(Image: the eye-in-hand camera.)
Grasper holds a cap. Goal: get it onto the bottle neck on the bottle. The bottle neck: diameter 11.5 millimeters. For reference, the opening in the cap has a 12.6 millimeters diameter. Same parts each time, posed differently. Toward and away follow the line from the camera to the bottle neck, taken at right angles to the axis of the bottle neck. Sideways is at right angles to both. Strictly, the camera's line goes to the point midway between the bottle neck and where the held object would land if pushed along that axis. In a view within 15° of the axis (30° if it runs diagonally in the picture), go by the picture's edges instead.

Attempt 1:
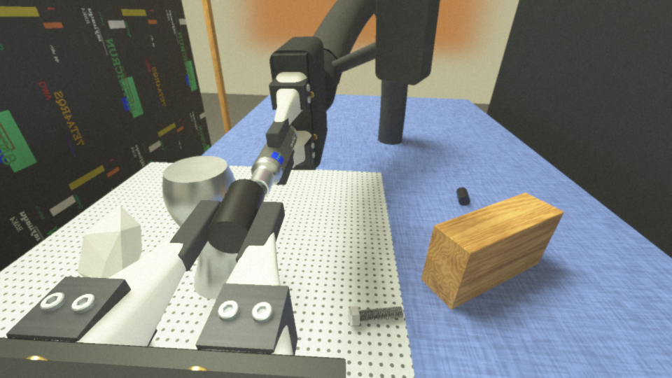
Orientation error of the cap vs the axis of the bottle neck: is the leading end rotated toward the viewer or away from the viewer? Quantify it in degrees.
3° away
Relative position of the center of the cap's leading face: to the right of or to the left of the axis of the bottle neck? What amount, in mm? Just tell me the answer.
4 mm left
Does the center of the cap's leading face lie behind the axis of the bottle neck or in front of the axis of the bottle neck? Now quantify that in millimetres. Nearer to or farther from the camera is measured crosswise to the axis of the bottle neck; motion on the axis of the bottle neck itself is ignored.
7 mm in front
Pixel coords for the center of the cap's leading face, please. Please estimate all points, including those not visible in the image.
(246, 193)
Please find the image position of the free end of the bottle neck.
(258, 189)

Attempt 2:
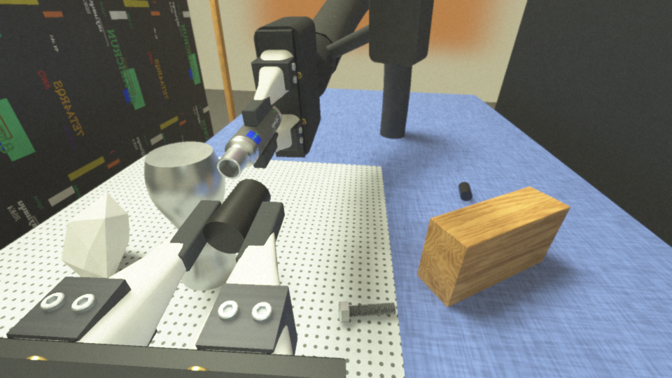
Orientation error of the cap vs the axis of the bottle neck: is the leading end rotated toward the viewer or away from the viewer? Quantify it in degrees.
2° toward
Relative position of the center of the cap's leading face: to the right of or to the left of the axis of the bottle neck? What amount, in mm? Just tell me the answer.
15 mm right
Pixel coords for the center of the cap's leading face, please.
(253, 193)
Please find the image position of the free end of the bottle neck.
(229, 168)

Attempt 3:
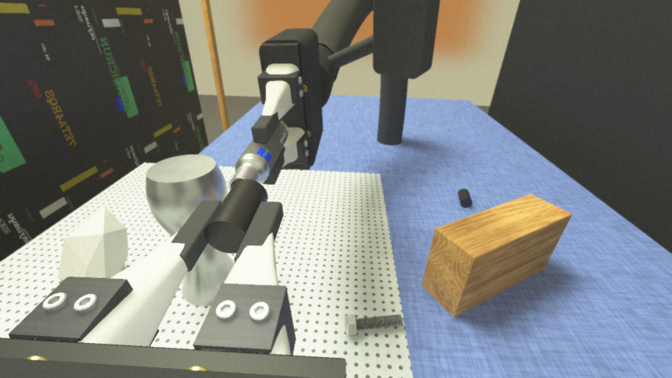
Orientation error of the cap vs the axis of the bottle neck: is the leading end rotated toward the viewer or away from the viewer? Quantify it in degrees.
0°
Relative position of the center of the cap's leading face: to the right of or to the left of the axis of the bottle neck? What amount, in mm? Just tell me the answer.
5 mm right
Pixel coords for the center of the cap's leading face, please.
(250, 193)
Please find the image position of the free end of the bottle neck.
(240, 188)

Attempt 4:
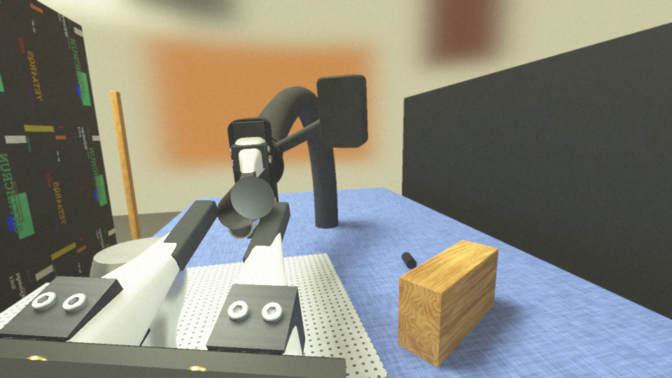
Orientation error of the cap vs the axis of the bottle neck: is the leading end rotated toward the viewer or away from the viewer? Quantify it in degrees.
33° away
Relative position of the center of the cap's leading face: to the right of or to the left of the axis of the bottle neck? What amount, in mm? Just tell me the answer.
4 mm left
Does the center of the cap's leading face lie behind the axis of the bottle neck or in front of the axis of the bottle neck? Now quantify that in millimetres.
9 mm in front
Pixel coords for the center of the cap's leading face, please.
(235, 211)
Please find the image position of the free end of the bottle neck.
(240, 227)

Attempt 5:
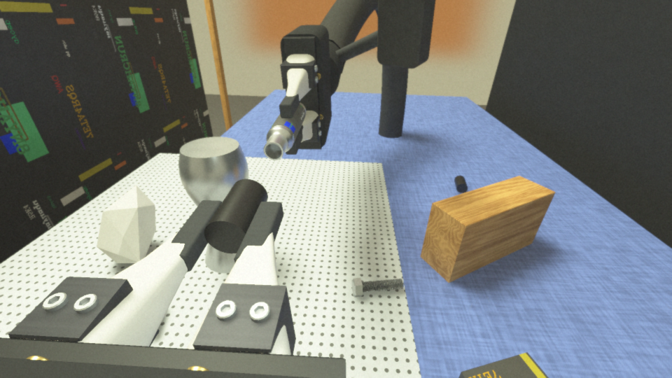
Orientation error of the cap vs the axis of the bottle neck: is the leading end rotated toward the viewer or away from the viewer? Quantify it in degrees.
0°
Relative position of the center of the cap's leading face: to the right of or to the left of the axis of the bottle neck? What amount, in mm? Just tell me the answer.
0 mm
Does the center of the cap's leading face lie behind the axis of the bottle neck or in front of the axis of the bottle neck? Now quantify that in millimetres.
0 mm
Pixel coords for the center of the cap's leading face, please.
(250, 193)
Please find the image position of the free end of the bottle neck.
(273, 151)

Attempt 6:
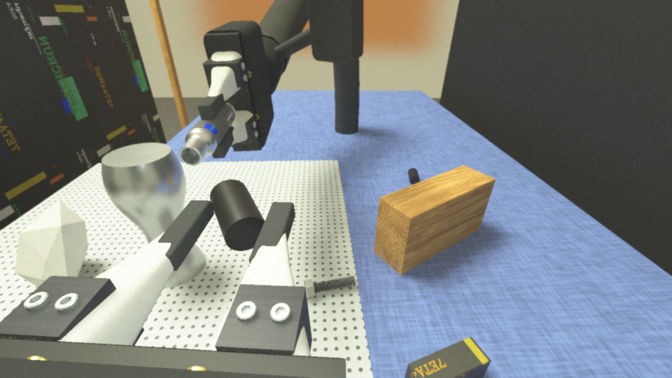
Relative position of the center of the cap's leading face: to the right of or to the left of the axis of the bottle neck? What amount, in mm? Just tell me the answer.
24 mm right
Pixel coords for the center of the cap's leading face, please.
(229, 194)
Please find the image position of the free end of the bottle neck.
(190, 156)

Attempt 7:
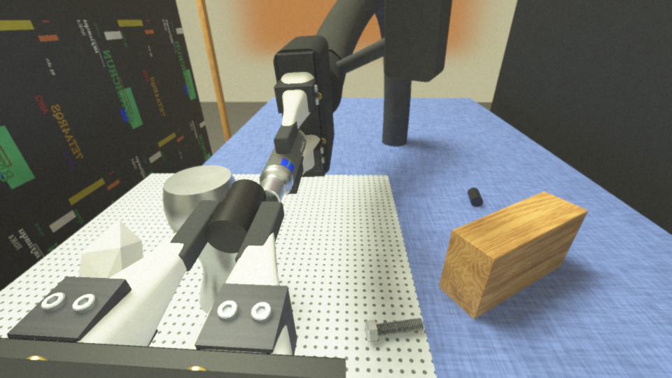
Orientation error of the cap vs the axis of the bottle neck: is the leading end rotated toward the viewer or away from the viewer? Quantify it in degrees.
1° away
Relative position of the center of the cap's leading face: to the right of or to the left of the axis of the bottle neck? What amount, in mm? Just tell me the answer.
9 mm left
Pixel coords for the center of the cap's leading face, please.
(248, 194)
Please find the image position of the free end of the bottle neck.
(268, 200)

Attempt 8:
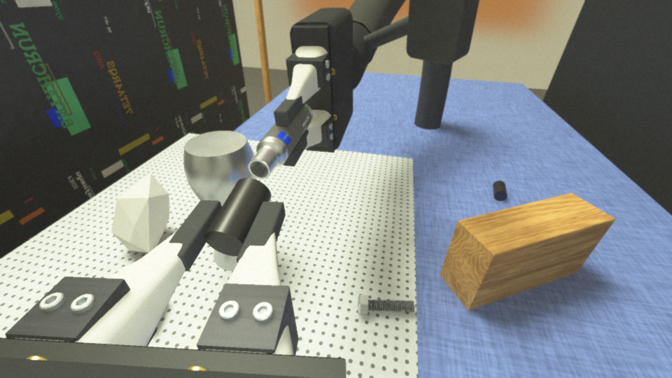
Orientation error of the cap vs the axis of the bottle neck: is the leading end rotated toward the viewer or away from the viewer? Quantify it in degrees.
6° toward
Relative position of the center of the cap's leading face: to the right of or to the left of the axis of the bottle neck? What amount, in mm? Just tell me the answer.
4 mm right
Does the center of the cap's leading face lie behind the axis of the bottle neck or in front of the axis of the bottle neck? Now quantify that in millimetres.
3 mm in front
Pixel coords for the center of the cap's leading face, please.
(254, 190)
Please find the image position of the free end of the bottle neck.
(259, 169)
